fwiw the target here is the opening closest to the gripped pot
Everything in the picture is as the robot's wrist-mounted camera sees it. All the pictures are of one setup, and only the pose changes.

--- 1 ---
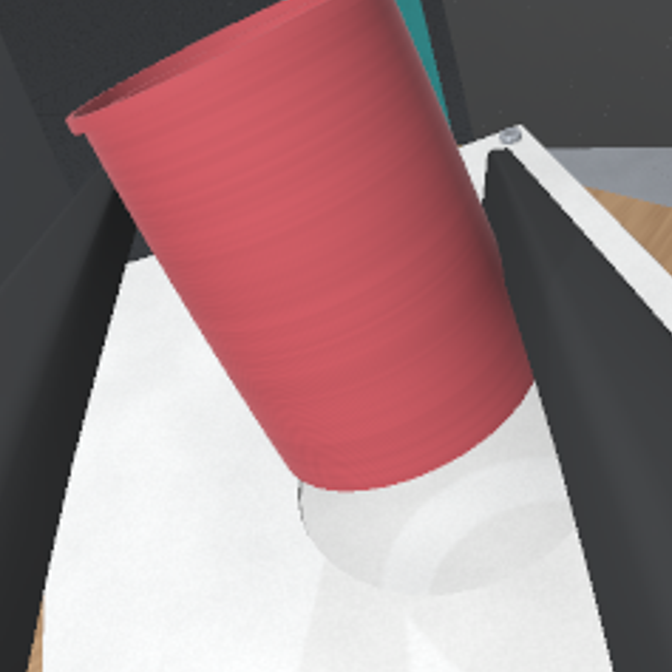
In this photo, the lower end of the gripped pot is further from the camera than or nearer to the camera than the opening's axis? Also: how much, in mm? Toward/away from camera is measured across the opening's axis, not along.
0.2 mm nearer
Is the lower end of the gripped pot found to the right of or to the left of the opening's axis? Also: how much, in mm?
3.0 mm left
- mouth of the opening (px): (447, 463)

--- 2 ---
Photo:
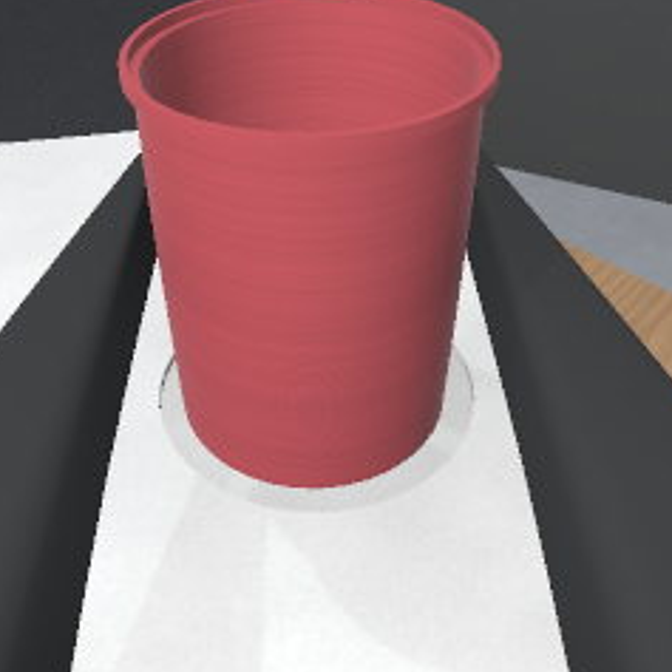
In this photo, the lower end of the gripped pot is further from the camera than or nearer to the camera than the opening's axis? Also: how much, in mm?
0.4 mm nearer
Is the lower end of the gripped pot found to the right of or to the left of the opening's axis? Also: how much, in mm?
0.5 mm left
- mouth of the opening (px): (316, 387)
